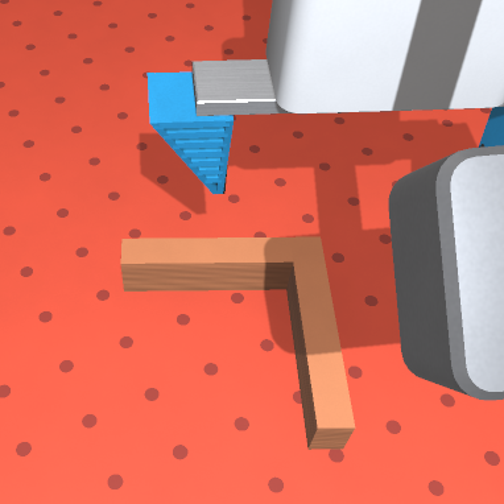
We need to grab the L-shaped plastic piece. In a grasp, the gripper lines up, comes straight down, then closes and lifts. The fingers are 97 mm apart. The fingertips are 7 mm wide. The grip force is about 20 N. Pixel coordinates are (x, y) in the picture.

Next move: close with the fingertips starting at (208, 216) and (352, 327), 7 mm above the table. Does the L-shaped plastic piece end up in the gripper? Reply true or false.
false
